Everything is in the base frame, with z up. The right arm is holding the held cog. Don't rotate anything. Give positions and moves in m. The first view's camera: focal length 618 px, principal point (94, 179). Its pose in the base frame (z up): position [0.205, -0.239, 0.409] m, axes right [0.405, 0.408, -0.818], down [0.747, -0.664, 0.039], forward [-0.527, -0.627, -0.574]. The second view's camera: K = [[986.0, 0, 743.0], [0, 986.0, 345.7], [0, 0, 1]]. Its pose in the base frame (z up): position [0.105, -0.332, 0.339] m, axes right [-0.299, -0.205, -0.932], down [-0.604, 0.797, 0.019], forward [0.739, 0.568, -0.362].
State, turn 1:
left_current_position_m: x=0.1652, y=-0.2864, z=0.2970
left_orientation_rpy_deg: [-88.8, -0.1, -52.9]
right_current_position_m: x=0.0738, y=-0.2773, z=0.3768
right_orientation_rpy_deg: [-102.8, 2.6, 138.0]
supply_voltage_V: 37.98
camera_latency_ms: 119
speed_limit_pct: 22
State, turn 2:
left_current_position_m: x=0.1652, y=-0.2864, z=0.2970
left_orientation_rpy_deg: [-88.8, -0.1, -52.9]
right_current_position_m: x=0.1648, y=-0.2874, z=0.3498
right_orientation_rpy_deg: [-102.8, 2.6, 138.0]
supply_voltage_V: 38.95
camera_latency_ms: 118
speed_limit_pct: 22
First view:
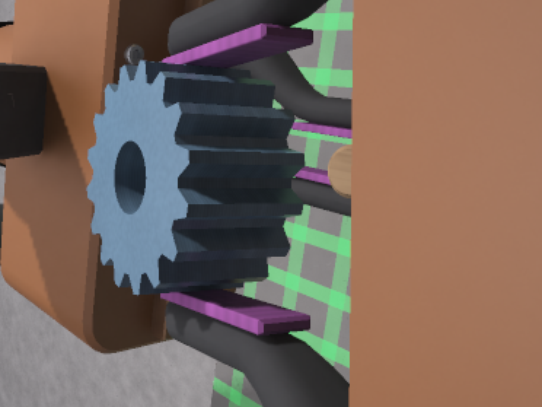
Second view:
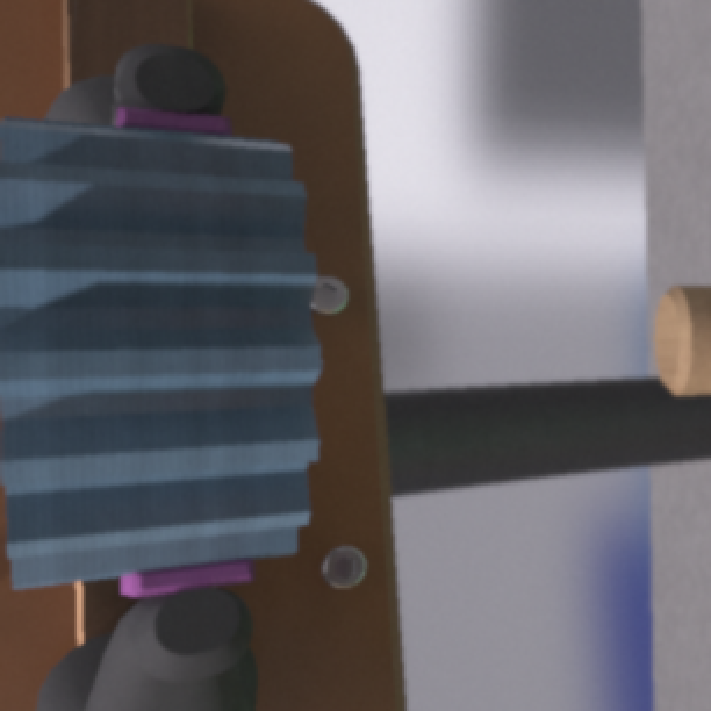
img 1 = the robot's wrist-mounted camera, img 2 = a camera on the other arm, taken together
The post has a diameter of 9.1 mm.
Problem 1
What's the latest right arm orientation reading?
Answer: [-102.8, 2.6, 138.0]
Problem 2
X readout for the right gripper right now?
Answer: 0.1648
